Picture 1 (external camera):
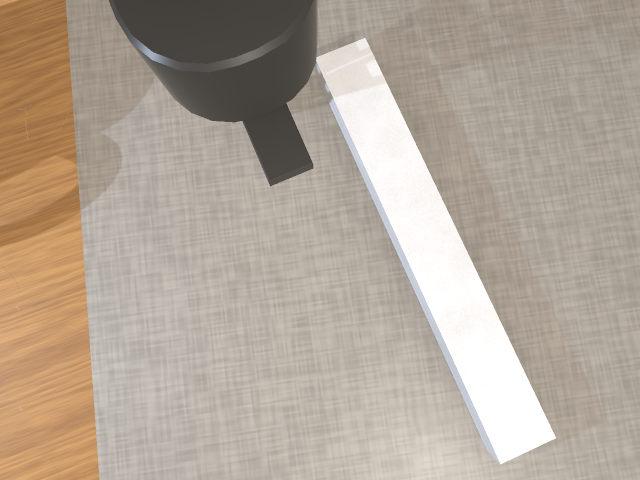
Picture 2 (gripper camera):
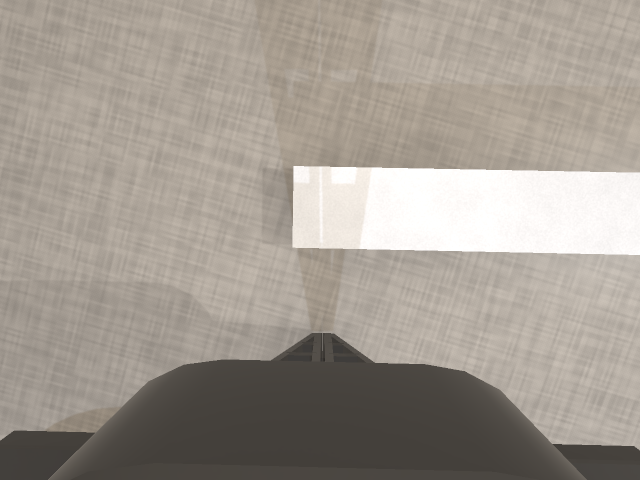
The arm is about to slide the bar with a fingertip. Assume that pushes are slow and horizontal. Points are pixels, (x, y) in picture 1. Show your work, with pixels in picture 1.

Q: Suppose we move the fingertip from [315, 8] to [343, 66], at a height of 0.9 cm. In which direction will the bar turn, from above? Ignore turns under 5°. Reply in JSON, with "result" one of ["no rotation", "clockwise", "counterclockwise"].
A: Center of mass: [424, 238]
The line of the push goes through the center of mass.
That leaves almost no lever to turn it.
Answer: {"result": "no rotation"}
